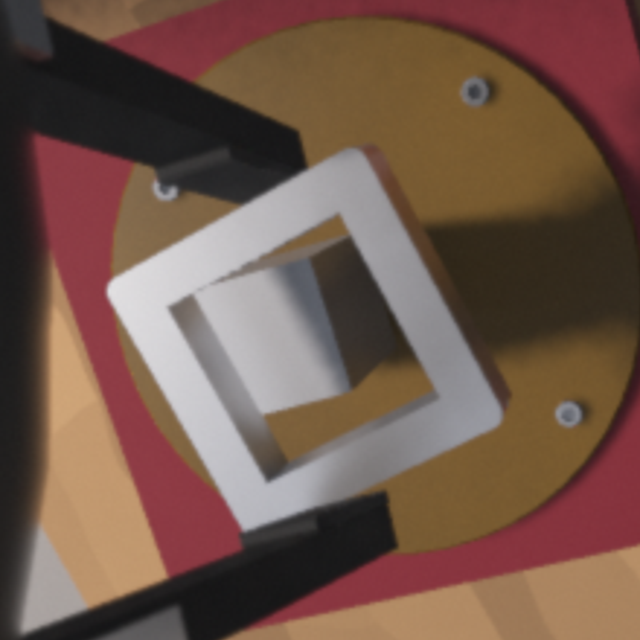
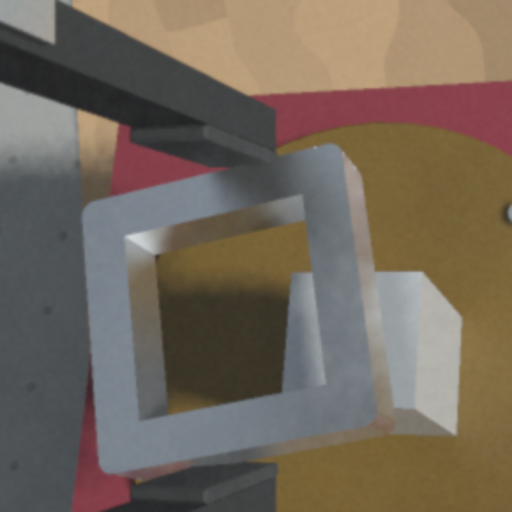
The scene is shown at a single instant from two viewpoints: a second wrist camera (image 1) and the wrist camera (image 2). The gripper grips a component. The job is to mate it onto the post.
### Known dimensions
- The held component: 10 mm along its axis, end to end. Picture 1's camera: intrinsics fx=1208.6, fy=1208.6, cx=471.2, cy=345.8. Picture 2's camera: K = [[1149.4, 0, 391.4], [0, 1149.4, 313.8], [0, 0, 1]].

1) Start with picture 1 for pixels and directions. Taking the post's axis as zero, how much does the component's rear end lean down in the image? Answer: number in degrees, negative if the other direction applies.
-0.1

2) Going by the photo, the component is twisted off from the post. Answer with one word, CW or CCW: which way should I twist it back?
CW

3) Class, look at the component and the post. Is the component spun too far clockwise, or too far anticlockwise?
anticlockwise

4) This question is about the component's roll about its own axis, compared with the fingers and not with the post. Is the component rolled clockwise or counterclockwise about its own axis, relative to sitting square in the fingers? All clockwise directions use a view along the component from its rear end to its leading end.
Counterclockwise

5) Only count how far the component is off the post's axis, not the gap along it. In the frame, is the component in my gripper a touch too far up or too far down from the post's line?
up

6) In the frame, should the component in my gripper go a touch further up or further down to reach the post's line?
down

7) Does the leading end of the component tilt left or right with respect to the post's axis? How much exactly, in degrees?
Left, 0.3°
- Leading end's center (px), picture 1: (322, 336)
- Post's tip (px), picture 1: (266, 342)
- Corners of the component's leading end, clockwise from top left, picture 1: (133, 274), (375, 138), (517, 401), (273, 519)
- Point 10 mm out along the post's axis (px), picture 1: (244, 357)
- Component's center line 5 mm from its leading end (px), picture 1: (312, 344)
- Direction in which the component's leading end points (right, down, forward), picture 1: [0.16, -0.22, 0.96]
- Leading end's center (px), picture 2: (247, 322)
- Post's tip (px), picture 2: (351, 338)
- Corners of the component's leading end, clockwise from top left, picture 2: (113, 224), (360, 165), (398, 433), (132, 482)
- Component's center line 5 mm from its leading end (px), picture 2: (234, 315)
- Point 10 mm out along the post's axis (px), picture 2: (332, 324)
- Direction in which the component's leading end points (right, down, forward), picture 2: [0.26, 0.23, 0.94]
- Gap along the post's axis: 11.5 mm
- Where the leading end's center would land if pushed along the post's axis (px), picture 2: (273, 338)
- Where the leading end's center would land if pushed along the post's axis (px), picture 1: (343, 321)

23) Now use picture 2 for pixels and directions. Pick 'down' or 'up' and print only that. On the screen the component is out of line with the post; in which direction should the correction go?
down

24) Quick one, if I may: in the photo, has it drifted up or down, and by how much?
Up, 0.8 mm
